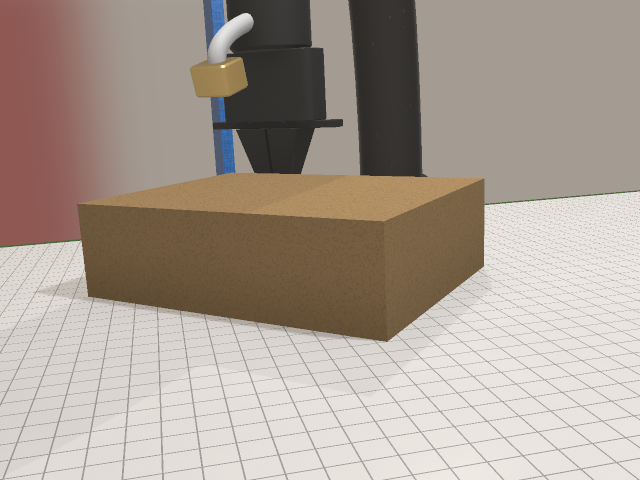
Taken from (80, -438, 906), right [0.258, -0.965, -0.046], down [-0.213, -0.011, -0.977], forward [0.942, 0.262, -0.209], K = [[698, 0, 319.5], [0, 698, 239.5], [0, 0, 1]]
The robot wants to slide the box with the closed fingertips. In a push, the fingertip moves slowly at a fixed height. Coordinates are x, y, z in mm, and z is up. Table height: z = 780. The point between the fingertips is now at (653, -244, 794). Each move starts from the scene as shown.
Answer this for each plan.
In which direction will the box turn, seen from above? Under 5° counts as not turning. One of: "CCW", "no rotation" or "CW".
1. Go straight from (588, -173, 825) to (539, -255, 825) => no rotation
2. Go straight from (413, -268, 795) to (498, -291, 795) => no rotation
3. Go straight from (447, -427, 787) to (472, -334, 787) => CW
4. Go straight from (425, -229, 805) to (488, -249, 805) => CW
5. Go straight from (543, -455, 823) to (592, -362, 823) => CCW
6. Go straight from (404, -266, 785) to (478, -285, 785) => no rotation
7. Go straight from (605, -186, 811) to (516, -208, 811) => CCW
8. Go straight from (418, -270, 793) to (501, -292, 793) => no rotation
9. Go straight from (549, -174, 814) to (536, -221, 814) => no rotation
